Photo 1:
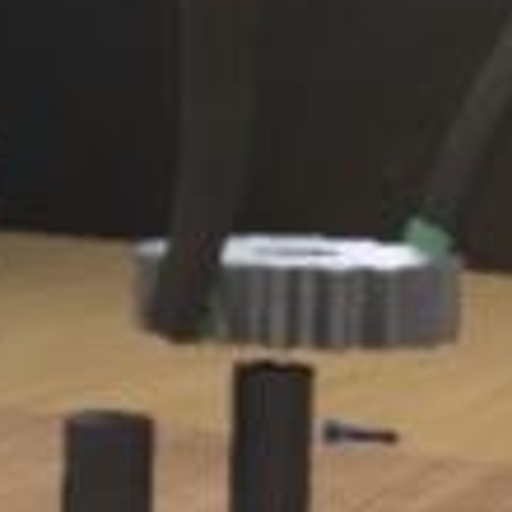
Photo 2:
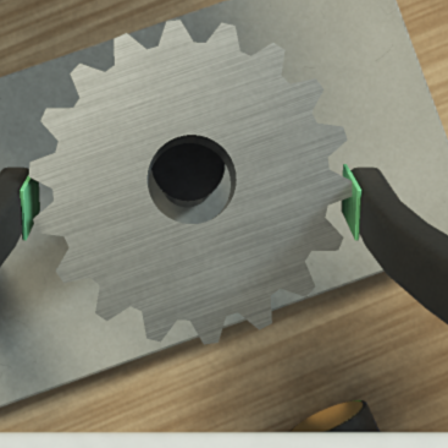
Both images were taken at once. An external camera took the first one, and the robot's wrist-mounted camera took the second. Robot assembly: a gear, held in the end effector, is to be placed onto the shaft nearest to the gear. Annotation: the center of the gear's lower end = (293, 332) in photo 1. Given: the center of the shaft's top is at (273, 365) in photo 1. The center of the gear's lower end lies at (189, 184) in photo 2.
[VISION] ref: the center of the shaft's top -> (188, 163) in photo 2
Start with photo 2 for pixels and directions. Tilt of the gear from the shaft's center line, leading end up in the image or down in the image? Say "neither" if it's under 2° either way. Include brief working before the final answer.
Leading end at (189, 184)
10 mm back along its center line: (191, 180)
If it were straight, that would be at (189, 181)
The difference has a component of 1.3 px up in the image
At about 6.35 px/mm, that's 1.3 / 6.35 = 0.2 mm
Its tail end leans asin(0.2 / 10) = 1° that way, so its leading end points down in the image
So: neither

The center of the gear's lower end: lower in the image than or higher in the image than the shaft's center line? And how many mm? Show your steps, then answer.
Leading end at (189, 184), shaft at (188, 163)
Gap along the axis ≈ 5.9 mm
Pushed straight on, it lands at (189, 185)
Its miss has a component of 22.0 px down in the image
Scale that way ≈ 5.74 px/mm
Offset = 22.0 / 5.74 = 3.8 mm
So: lower, 3.8 mm

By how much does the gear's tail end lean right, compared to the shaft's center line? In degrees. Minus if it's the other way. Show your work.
Leading end at (189, 184)
10 mm back along its center line: (191, 180)
If it were straight, that would be at (189, 181)
The difference has a component of 1.5 px right
At about 6.33 px/mm, that's 1.5 / 6.33 = 0.2 mm
Its tail end leans asin(0.2 / 10) = 1° that way, so its leading end points left
So: +1
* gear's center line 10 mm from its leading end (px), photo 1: (296, 269)
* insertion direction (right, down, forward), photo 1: [-0.01, 0.99, 0.12]
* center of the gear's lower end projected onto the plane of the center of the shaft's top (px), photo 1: (292, 369)
